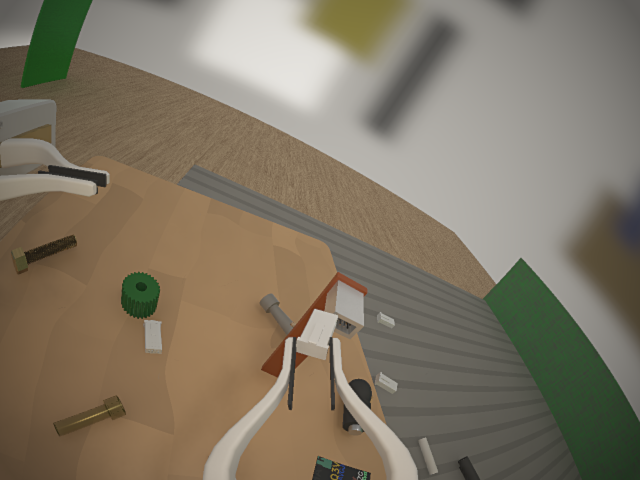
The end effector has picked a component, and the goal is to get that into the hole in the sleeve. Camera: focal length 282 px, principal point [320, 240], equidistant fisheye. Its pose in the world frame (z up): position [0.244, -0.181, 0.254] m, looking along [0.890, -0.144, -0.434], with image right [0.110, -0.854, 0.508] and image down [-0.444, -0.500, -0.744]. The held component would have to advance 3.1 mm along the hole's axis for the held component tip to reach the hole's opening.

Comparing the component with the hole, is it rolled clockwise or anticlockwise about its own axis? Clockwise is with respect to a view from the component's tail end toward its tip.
anticlockwise

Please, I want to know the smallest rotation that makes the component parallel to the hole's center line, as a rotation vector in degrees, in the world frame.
[0, 1, 10]

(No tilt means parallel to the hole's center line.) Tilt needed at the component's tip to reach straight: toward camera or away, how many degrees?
Toward, 4°

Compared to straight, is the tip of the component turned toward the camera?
No

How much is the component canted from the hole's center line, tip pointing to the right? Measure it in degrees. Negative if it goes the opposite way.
+9

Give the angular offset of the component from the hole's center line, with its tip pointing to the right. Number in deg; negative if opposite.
+9

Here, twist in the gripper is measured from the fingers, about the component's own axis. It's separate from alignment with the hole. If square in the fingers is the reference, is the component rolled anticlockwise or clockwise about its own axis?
clockwise

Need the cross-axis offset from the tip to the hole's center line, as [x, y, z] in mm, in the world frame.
[0.0, -12.7, -2.5]

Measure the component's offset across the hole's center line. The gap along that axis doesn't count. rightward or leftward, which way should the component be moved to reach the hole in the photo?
rightward

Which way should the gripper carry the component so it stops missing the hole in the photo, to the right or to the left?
It should carry it to the right.

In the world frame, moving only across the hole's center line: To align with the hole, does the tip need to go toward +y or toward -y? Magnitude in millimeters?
12.7 mm -y

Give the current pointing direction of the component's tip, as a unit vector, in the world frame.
[0.99, -0.17, 0.01]

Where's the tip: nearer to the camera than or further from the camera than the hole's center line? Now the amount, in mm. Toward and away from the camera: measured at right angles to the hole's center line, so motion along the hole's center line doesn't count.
8.2 mm nearer

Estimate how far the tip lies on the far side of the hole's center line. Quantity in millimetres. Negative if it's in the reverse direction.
-8.2

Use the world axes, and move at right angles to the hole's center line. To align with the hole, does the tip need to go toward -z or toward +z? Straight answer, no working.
-z
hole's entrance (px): [343, 326]
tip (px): [325, 317]
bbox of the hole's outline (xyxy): [329, 316, 356, 334]
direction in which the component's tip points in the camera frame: [0.26, -0.36, 0.90]
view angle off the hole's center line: 44 degrees
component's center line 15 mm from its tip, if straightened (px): [322, 337]
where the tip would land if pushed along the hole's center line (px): [325, 313]
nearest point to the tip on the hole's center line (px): [342, 329]
